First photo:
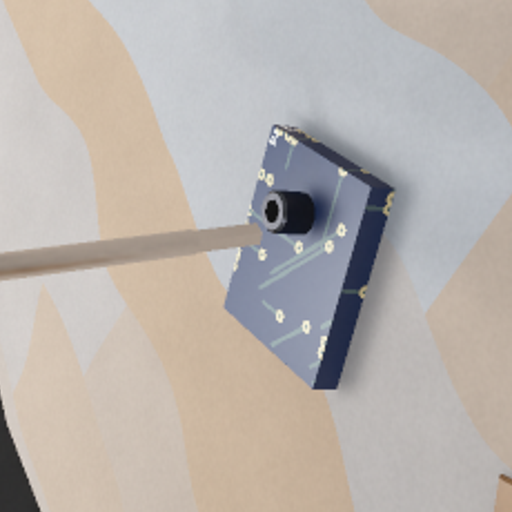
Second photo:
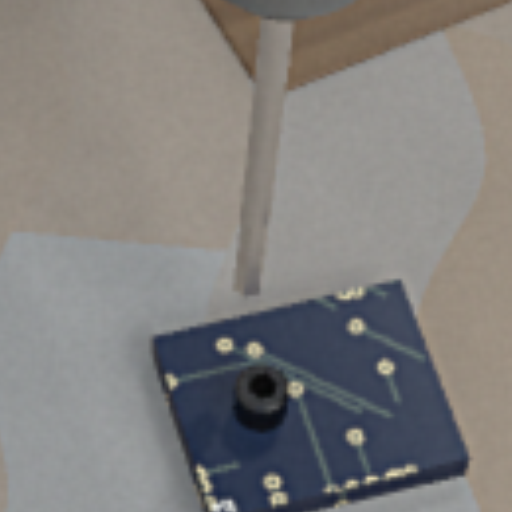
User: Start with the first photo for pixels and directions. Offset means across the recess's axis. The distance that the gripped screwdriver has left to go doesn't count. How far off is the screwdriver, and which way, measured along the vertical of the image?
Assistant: 2.9 mm toward the bottom

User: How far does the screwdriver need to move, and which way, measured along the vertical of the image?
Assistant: 2.9 mm toward the top

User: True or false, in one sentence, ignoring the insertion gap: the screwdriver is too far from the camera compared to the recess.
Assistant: False, it is not too far from the camera.

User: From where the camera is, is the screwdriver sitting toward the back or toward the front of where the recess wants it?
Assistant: front

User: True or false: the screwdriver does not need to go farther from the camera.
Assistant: False

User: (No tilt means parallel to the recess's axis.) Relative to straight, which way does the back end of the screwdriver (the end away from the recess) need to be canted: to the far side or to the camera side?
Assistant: Far side

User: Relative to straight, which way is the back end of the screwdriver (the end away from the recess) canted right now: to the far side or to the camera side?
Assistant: Camera side

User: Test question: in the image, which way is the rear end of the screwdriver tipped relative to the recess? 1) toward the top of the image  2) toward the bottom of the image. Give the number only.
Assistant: 2
